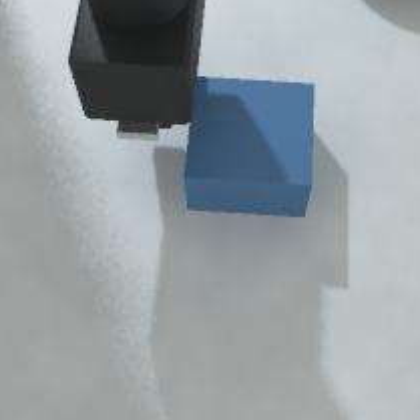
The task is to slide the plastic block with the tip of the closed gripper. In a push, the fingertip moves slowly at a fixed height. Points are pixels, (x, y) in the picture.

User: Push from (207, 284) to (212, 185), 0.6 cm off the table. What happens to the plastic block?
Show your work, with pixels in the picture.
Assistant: In the picture, it goes mostly up.
The center of mass is at (250, 147). Projected to the push's height, it's at (249, 159).
The push's line passes left of the center of mass.
Pushing up, left of the center of mass, turns it clockwise.
Answer: It slides, and turns clockwise by about 15° (seen from above).
